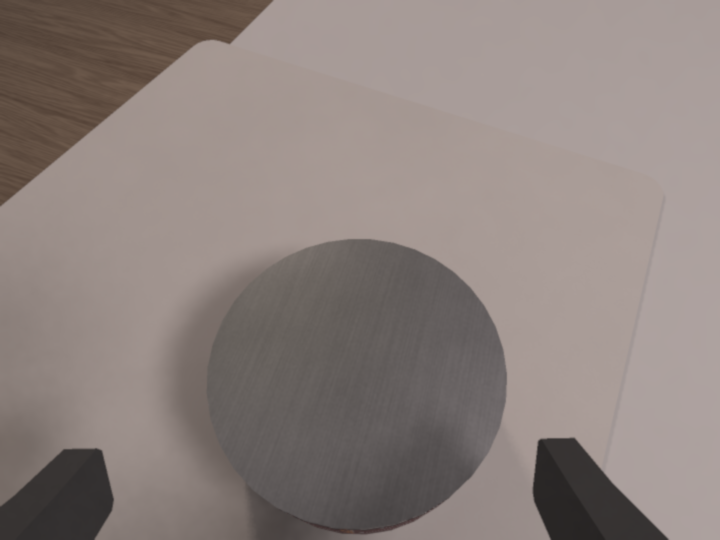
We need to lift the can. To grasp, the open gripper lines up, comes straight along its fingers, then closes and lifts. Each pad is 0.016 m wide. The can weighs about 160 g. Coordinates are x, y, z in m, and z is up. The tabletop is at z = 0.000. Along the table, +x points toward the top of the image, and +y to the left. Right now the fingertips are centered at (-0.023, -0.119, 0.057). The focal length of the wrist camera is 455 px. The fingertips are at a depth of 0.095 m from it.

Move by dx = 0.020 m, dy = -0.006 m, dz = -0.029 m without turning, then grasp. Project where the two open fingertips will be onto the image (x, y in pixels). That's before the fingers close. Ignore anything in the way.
(198, 415) and (509, 408)

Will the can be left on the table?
No.

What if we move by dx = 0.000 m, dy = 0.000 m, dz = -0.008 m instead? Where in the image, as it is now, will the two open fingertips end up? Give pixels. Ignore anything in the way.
(124, 480) and (524, 471)

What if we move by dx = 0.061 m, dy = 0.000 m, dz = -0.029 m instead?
(204, 289) and (470, 282)
